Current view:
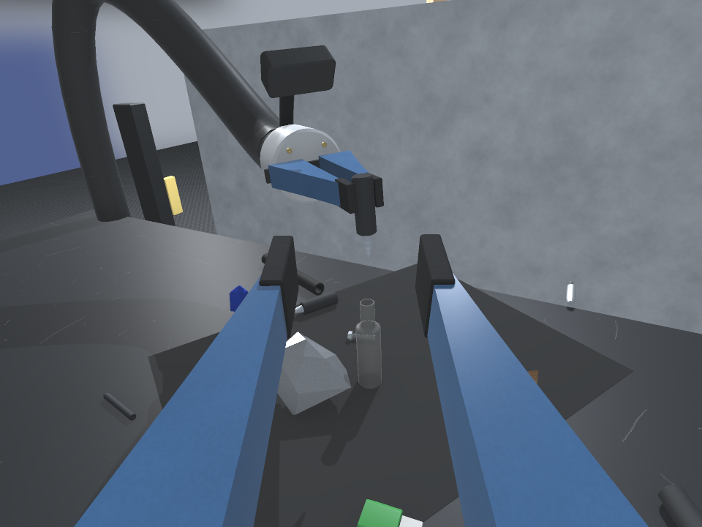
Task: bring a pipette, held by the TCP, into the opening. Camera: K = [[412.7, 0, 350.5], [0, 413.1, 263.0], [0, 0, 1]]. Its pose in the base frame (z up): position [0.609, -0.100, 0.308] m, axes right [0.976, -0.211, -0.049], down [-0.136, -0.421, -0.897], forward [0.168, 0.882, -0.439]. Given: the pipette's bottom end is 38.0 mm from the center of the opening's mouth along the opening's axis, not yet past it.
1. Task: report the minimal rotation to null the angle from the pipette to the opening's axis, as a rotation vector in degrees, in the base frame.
[1, 3, 0]
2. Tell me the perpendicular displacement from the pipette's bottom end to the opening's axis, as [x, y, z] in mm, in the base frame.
[-2.9, -1.2, 0.0]
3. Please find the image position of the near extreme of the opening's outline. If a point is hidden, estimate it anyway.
[367, 305]
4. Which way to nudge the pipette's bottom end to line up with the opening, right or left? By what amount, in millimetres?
left, 2.5 mm
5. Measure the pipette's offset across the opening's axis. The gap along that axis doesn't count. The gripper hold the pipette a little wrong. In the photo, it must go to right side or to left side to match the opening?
Left side
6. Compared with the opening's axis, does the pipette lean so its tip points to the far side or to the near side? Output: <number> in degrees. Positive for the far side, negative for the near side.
-1
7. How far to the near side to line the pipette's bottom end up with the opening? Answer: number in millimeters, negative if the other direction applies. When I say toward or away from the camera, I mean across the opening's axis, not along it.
1.9
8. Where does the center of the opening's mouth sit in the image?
[367, 302]
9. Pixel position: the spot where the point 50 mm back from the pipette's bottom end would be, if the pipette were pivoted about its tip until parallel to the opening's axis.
[366, 192]
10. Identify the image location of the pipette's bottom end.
[368, 257]
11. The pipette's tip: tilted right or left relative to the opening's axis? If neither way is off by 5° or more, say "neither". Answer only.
neither
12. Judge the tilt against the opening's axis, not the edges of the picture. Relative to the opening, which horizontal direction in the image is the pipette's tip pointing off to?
Right
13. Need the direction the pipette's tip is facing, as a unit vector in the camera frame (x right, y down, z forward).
[0.10, 0.90, 0.43]
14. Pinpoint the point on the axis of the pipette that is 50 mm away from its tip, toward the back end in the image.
[363, 192]
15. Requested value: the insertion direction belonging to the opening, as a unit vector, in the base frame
[0.00, 0.00, -1.00]
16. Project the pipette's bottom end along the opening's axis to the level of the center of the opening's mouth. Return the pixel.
[370, 301]
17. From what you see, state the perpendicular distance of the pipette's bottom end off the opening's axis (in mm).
3.1 mm
